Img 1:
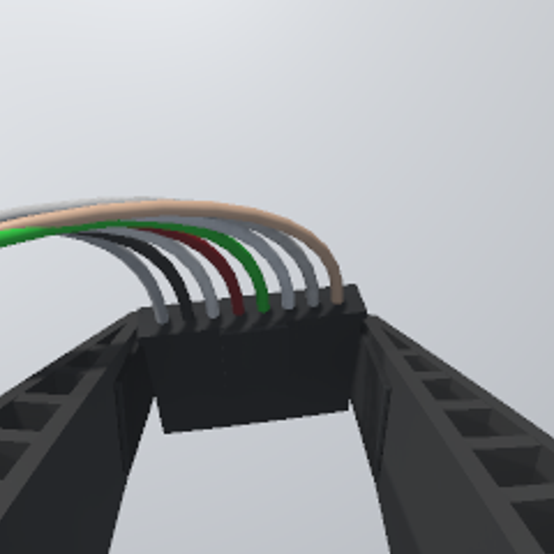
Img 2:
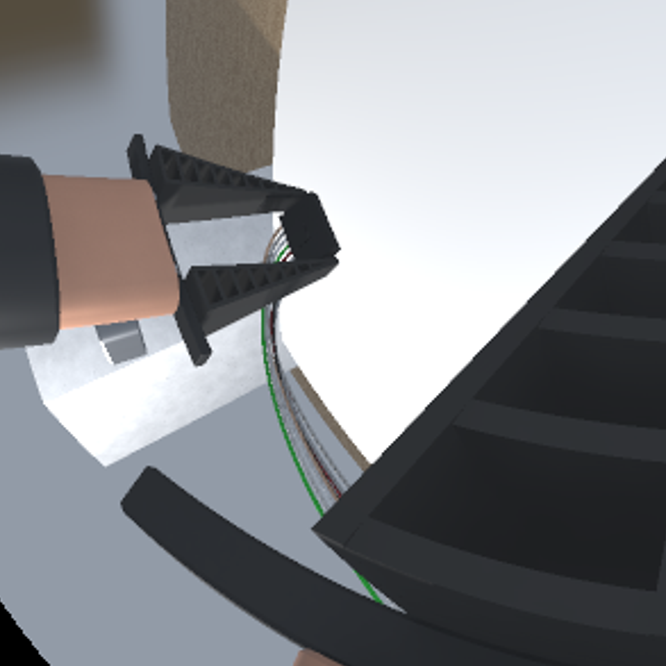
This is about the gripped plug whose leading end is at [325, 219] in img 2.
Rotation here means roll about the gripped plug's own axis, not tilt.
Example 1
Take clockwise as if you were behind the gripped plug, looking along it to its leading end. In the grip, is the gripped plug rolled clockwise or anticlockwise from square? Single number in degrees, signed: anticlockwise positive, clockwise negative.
+9
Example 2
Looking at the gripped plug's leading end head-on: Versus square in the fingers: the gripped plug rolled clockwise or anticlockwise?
clockwise
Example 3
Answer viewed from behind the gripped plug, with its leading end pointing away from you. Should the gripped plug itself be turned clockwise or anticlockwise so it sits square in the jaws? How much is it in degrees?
clockwise, 9 deg
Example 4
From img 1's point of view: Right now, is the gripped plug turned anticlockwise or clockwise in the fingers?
anticlockwise
